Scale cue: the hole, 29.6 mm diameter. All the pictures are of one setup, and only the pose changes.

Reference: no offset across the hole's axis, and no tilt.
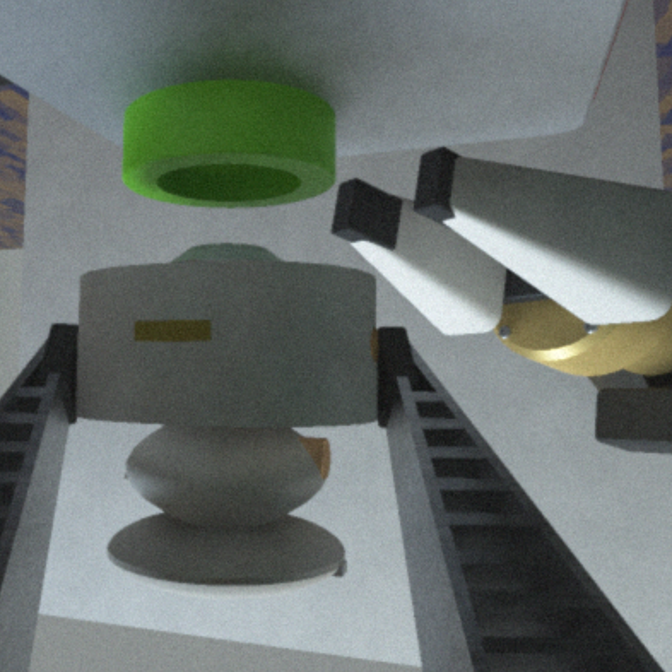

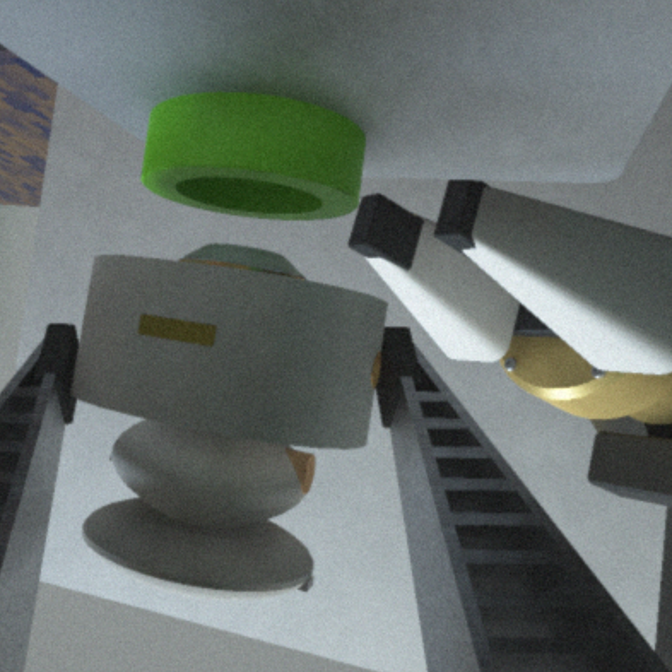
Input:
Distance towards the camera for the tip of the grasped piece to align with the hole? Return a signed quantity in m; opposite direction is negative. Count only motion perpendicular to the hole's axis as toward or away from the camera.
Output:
0.0020
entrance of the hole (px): (248, 197)
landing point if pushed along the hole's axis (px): (252, 199)
